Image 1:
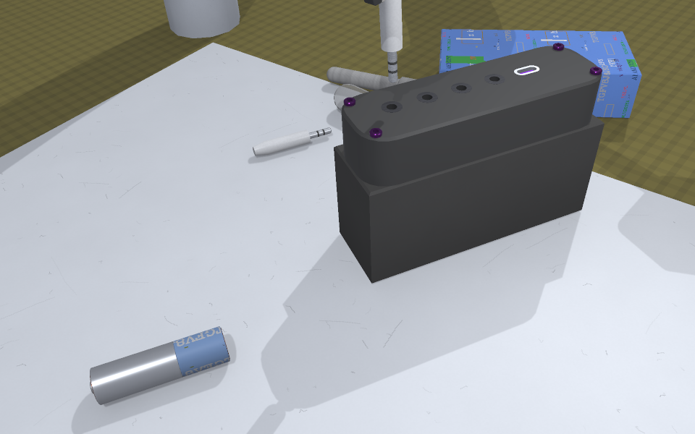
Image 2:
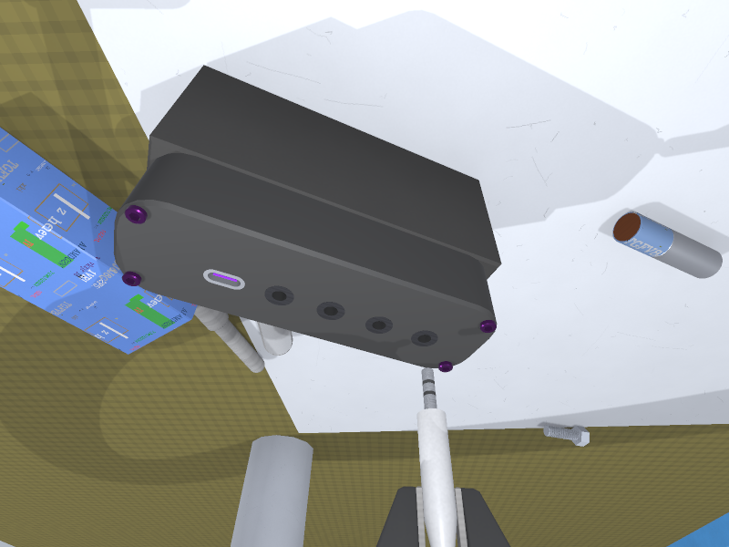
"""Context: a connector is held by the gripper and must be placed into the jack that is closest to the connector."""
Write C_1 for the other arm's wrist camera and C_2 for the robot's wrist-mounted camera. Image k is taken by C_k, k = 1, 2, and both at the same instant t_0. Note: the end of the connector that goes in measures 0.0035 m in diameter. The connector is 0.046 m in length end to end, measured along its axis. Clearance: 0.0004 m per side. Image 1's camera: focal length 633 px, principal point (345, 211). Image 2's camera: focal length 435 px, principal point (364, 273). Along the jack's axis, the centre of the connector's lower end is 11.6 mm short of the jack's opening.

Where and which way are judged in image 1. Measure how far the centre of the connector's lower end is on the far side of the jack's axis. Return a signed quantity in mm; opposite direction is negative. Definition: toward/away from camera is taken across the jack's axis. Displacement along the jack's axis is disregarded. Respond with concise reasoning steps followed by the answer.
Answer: Image 1: tip at (393, 81), jack at (391, 106)
Image 2: tip at (427, 369), jack at (424, 338)
Let g be the gap along the axis, d the offset away from image 1's camera, and s the offset to the right in image 1
s ≈ 0.5 mm
In image 1 it looks 9.7 mm out along the axis: 0.85 g + 0.53 d = 9.7
In image 2 it looks 0.1 mm across the axis (right is positive): -0.85 d - 0.53 s = 0.1
Solving: g = 11.7 mm, d = -0.4 mm
=> -0.4
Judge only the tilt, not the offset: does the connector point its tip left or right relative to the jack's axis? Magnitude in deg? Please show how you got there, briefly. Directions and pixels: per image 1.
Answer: Tip at (393, 81)
30 mm back along its center line: (390, 4)
If it were straight, that would be at (393, 5)
The difference has a component of 3.3 px left
At about 2.86 px/mm, that's 3.3 / 2.86 = 1.2 mm
Its tail end leans asin(1.2 / 30) = 2° that way, so its tip points right
=> 2° right
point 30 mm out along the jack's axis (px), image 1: (391, 35)
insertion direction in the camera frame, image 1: [0.05, 0.75, 0.66]
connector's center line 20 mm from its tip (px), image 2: (433, 436)
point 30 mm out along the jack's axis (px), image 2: (431, 430)
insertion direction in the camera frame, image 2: [0.03, -0.71, 0.70]
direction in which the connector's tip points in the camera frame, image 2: [0.02, -0.74, 0.67]
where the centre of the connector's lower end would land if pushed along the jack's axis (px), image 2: (424, 337)
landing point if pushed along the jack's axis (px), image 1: (393, 107)
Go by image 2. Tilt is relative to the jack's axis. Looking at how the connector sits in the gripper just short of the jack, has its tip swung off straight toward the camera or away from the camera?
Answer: Its tip has swung 2° toward the camera.
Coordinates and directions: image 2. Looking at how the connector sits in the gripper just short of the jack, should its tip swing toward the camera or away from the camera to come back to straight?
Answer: Its tip should swing 2° away from the camera.
